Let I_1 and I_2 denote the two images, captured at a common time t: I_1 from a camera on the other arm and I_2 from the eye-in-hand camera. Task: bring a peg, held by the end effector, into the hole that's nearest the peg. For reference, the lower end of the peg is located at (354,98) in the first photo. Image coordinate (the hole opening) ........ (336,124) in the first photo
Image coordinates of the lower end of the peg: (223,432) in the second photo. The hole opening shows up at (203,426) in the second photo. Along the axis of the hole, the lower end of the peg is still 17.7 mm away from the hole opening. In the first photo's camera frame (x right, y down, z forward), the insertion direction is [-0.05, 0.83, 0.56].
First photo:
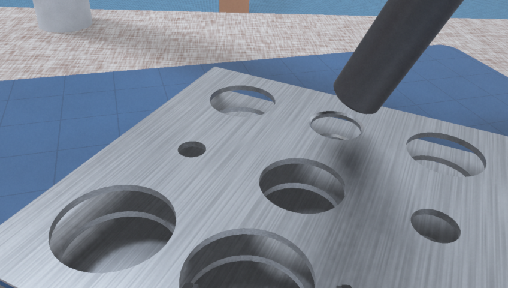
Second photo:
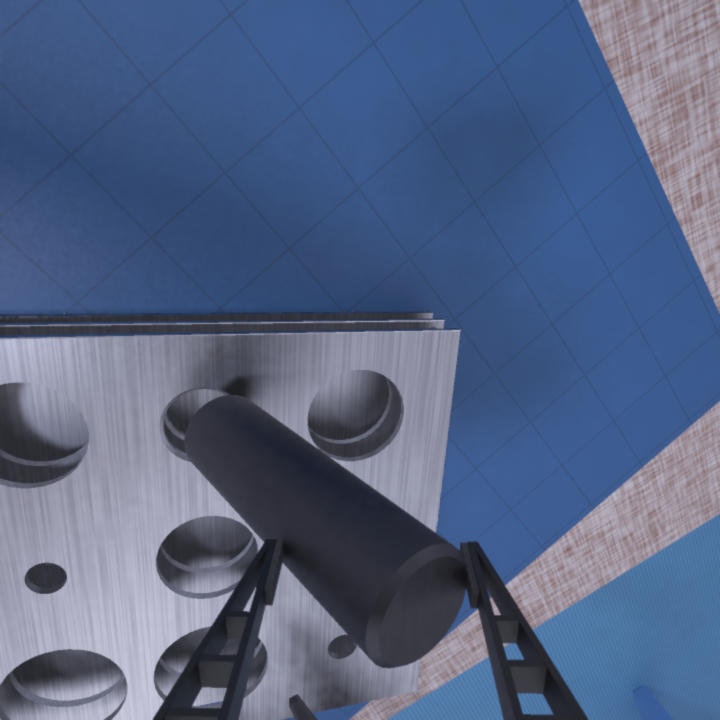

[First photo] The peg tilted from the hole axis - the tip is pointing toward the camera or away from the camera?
Away

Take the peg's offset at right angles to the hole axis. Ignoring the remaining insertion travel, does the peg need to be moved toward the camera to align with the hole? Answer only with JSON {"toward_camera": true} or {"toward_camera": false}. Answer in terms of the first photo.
{"toward_camera": true}

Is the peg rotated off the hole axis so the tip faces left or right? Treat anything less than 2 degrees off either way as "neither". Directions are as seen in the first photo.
Left

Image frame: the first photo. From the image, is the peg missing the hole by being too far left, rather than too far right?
No

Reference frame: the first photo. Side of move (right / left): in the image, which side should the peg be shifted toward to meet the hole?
Left
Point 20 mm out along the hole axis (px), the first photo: (341,95)
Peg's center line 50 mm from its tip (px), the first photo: (404,28)
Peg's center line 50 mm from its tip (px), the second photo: (290,492)
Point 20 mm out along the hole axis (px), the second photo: (204,449)
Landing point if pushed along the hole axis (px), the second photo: (221,413)
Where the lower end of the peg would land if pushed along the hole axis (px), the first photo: (349,123)
